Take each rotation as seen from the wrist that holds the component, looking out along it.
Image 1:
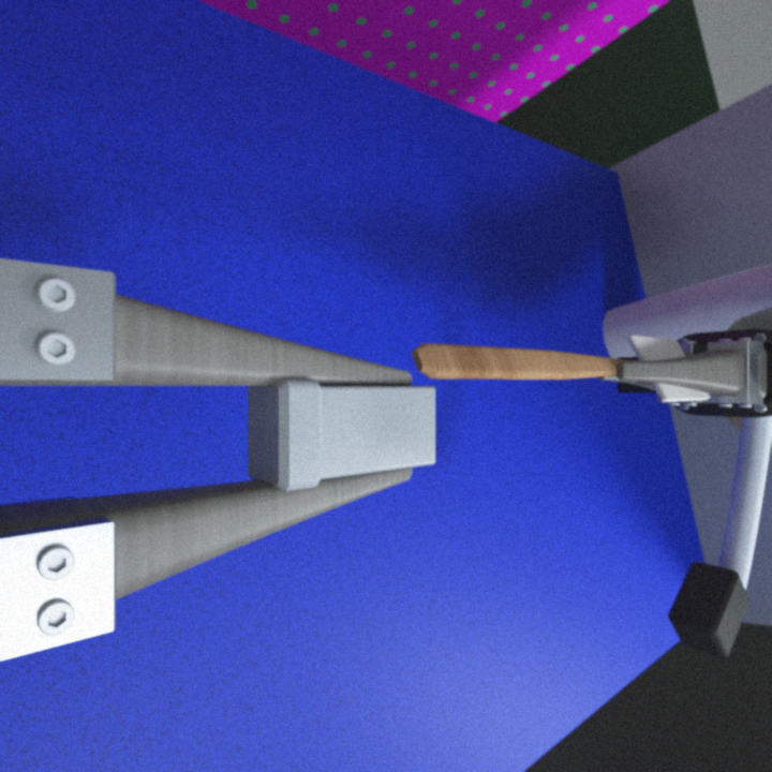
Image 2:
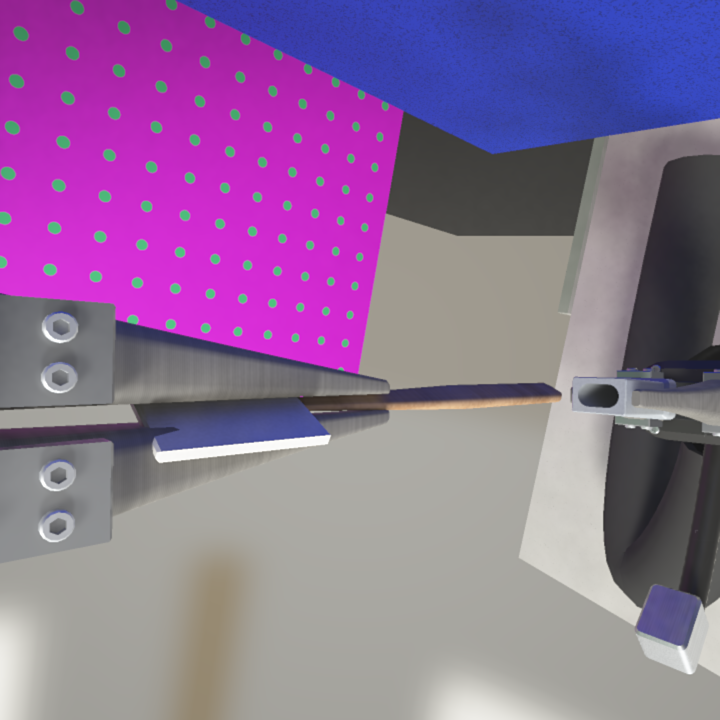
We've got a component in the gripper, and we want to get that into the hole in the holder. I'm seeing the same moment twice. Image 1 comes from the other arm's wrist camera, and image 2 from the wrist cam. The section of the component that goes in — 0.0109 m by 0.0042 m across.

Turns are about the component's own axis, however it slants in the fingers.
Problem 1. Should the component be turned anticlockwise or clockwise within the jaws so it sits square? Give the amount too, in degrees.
anticlockwise, 29°

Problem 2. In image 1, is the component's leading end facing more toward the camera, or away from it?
toward
